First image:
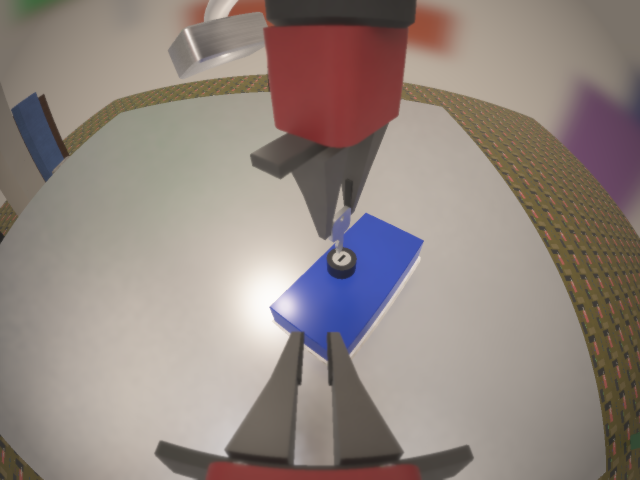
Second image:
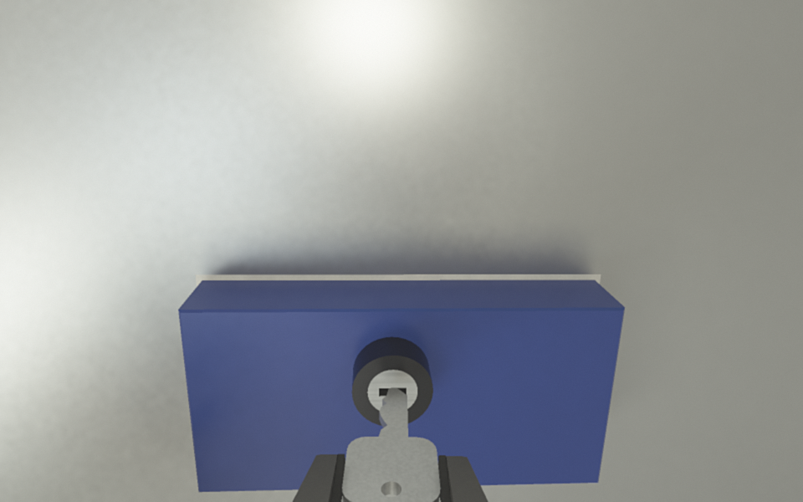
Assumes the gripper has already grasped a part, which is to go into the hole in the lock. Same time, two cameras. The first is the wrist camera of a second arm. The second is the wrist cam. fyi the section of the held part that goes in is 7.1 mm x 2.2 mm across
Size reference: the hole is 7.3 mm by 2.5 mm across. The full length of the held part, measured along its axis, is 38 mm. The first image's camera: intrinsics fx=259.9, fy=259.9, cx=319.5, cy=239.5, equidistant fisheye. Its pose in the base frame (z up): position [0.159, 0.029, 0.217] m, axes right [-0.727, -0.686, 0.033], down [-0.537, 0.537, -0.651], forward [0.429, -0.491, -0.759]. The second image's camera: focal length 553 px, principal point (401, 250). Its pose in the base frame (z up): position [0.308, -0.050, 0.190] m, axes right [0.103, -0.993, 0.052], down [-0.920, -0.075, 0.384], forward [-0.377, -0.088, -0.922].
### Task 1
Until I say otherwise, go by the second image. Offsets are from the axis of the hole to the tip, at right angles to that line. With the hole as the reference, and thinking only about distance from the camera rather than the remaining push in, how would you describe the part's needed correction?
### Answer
Further from the camera
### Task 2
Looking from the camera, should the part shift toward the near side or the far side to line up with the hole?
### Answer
Far side
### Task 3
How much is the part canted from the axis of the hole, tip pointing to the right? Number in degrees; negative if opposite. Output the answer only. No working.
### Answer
3.0
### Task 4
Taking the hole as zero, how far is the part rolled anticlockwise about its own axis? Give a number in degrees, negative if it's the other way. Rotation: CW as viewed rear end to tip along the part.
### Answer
0.0
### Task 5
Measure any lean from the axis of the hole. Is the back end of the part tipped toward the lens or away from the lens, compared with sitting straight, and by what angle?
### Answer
Away from the lens, 2.6°
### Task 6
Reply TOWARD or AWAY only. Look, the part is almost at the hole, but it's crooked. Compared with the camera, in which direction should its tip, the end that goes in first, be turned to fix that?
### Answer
AWAY
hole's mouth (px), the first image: (341, 258)
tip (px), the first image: (338, 252)
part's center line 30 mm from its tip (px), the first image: (339, 222)
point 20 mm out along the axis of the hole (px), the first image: (342, 238)
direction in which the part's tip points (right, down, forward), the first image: [0.03, 0.64, 0.77]
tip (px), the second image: (392, 391)
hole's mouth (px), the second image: (392, 391)
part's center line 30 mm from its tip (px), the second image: (391, 479)
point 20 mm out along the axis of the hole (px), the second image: (396, 439)
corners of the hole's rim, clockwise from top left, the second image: (378, 388), (406, 387), (406, 395), (378, 396)
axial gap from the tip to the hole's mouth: 4.5 mm
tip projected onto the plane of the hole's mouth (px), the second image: (392, 382)
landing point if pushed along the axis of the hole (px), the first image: (338, 256)
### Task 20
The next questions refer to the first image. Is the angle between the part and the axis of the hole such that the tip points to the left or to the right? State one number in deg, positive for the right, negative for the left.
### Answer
-0.8
